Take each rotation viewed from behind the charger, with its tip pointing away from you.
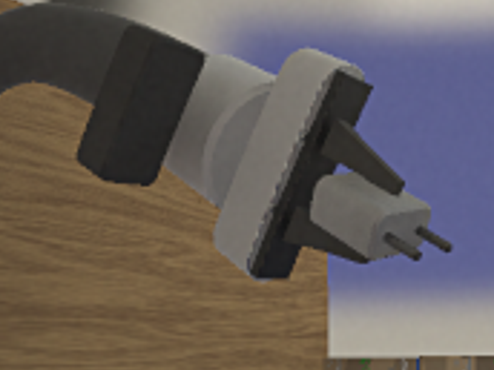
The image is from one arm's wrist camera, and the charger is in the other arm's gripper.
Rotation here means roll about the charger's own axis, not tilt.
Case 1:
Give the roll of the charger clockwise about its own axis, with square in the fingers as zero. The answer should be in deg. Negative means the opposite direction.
16
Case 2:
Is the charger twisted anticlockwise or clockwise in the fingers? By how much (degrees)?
Clockwise, 16 deg
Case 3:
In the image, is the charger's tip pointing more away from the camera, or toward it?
Toward
